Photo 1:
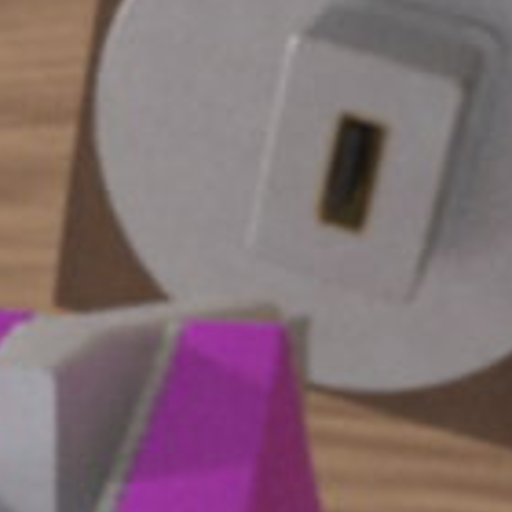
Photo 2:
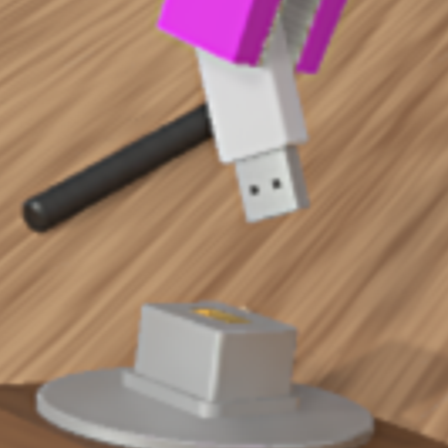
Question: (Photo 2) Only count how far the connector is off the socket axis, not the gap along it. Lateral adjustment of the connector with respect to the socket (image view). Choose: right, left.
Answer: Left
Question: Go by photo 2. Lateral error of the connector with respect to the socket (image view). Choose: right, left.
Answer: Right
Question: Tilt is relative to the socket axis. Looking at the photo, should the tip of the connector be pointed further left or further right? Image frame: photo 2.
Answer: It should be pointed further left.
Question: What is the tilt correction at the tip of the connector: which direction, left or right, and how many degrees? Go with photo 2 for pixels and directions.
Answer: Left, 19°
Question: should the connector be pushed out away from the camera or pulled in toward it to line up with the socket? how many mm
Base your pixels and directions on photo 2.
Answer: pushed out away from the camera, 9.2 mm
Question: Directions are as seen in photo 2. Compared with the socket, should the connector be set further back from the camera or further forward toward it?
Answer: Further back
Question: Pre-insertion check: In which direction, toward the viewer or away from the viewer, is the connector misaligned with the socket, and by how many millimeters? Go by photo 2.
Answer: Toward the viewer, 9.2 mm
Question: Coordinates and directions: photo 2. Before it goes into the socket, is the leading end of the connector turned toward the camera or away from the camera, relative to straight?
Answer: toward
